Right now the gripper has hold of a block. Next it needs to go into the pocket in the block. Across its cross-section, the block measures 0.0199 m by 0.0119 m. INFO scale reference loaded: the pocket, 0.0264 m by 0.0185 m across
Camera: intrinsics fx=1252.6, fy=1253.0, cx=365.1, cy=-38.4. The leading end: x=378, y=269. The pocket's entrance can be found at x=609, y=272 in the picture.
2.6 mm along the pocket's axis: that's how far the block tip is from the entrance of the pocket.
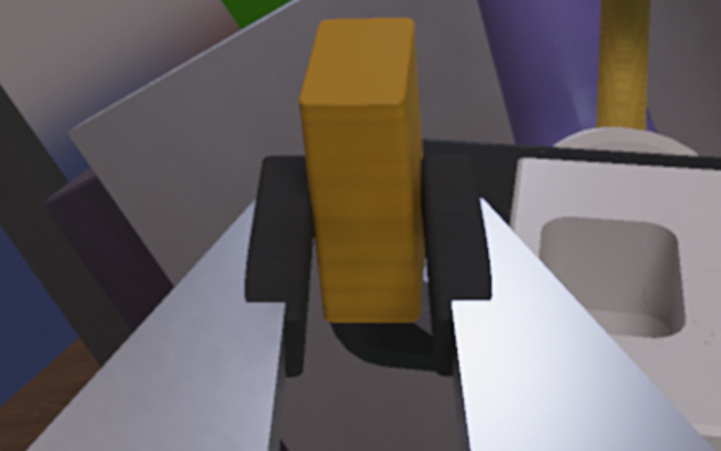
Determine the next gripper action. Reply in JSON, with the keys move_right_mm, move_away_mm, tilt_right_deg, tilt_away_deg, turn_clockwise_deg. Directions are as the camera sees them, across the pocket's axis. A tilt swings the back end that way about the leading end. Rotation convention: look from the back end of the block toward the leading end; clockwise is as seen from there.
{"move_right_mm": 29.7, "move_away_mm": 5.3, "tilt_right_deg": 2, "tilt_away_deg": 6, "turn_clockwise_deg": 4}
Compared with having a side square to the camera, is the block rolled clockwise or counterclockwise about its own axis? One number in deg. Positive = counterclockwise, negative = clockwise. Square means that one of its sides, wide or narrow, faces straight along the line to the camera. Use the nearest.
-8
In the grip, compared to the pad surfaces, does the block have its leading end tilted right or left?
right
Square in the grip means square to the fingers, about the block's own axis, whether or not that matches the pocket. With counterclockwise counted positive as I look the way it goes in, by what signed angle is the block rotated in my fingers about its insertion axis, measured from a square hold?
-5°
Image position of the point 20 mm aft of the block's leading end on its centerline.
x=366, y=138
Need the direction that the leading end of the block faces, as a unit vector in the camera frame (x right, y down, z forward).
[0.07, 0.90, 0.43]
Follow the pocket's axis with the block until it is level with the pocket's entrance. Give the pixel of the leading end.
x=378, y=286
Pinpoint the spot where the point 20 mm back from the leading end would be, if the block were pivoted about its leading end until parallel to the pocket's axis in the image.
x=374, y=129
